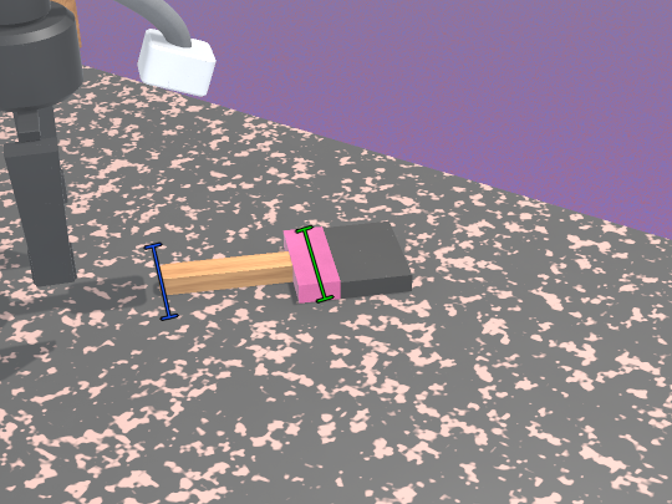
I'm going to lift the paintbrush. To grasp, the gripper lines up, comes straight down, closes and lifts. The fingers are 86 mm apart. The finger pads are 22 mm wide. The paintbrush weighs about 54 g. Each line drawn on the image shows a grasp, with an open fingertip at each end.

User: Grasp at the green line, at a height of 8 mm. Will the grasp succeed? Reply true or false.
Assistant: true
